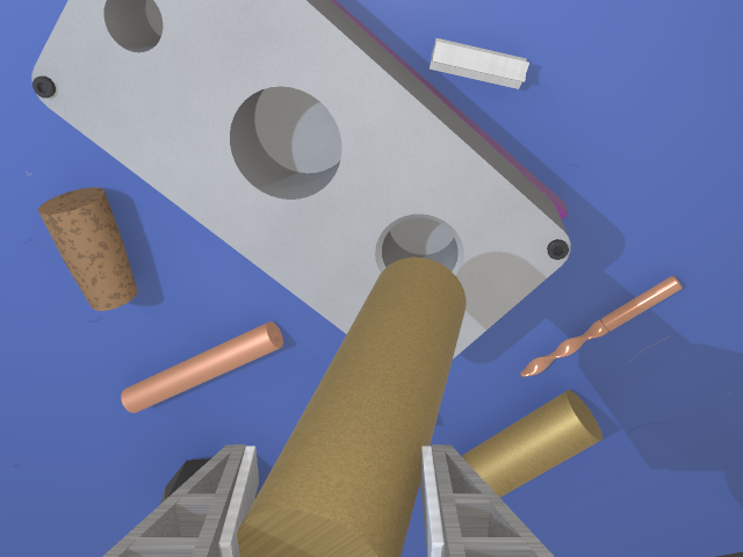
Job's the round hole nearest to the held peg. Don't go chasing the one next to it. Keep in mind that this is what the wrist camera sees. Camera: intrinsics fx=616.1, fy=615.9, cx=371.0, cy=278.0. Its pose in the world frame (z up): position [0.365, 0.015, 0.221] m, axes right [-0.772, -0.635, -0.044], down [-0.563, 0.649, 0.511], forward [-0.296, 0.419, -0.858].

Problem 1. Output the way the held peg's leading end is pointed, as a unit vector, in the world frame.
[-0.20, -0.10, -0.97]

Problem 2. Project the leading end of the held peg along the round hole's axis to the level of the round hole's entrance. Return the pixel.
[424, 239]

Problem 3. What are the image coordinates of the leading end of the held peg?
[419, 299]

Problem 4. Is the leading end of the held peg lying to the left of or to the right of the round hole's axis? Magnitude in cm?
0.13 cm right

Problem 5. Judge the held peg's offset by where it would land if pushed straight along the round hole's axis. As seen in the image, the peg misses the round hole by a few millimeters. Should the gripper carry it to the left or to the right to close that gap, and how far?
To the left, 1.3 mm

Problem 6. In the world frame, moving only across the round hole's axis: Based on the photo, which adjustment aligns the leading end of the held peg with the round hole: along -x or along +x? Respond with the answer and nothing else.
-x

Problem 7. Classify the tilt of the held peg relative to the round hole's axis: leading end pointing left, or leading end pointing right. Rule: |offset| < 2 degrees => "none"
right

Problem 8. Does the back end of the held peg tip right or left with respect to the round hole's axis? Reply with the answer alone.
left

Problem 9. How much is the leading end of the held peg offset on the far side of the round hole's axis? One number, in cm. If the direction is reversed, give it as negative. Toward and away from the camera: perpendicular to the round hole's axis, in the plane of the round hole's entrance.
-0.59

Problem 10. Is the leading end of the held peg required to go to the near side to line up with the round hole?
no

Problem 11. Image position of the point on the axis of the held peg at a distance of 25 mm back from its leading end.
[398, 350]

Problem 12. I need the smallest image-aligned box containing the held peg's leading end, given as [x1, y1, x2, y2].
[374, 257, 465, 338]

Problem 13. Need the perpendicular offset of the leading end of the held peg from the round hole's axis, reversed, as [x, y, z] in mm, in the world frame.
[-2.4, 5.5, 0.2]

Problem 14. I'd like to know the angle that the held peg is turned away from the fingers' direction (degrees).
15

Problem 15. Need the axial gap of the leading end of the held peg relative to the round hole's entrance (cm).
4.00

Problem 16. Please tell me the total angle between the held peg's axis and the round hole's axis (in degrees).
9

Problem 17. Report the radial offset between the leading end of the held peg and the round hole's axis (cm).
0.60
